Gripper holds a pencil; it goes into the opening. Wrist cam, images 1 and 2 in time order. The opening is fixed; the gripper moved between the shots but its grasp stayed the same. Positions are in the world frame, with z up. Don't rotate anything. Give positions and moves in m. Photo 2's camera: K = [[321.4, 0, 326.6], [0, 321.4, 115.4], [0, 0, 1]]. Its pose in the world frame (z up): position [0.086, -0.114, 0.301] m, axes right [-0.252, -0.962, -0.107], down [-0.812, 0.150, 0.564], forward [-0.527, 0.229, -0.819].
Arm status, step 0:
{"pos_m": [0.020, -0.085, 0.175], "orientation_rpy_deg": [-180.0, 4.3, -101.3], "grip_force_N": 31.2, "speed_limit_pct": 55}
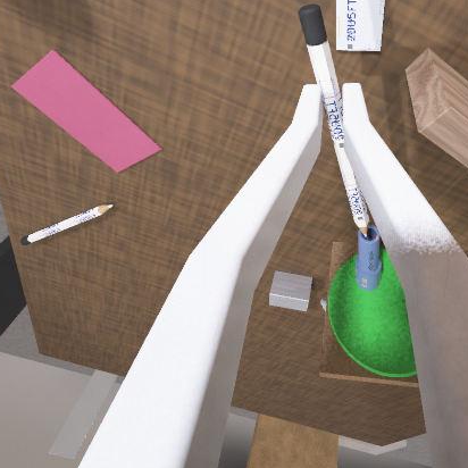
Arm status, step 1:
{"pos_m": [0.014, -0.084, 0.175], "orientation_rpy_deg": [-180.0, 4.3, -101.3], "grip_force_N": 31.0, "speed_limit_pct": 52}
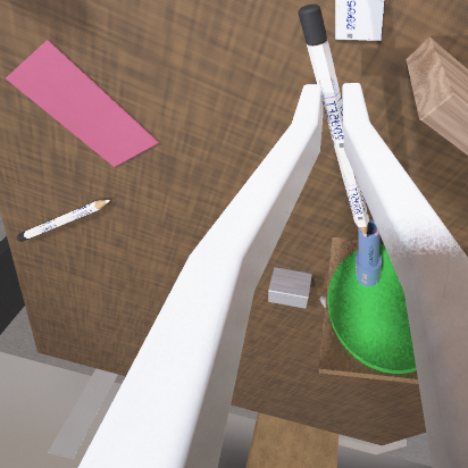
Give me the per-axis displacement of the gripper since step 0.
[-0.006, 0.001, 0.000]
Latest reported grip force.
31.0 N
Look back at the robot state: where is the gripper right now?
[0.014, -0.084, 0.175]
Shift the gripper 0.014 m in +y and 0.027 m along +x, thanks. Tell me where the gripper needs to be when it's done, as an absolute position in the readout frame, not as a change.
[0.041, -0.070, 0.175]
